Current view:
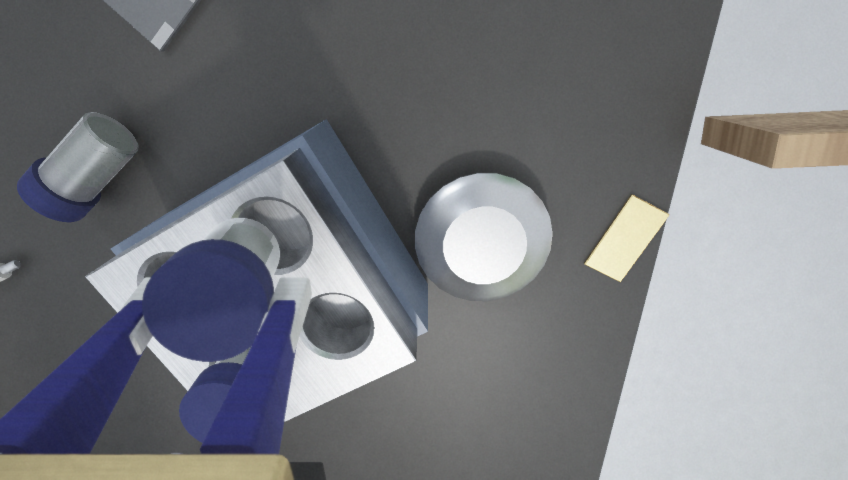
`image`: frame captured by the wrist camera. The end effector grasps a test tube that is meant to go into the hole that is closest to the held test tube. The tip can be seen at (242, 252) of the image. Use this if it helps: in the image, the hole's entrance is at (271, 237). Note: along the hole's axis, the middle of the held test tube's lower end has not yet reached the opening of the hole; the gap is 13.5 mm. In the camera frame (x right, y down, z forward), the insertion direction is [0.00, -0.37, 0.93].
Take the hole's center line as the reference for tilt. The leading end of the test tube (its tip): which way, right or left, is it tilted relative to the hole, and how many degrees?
Left, 10°
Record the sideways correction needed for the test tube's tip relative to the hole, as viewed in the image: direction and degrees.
Right, 10°
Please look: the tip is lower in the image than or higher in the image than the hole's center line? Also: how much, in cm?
Lower, 0.1 cm
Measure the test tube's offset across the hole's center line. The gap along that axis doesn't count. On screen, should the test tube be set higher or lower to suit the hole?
higher
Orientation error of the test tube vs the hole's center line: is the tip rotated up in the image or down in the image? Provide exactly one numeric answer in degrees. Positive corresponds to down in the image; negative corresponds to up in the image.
5
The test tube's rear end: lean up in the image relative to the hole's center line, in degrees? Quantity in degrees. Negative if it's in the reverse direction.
5
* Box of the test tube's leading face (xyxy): [208, 220, 276, 282]
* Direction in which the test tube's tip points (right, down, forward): [-0.17, -0.28, 0.94]
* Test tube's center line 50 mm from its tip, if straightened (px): (183, 317)
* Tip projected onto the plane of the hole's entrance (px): (254, 239)
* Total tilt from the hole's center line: 11°
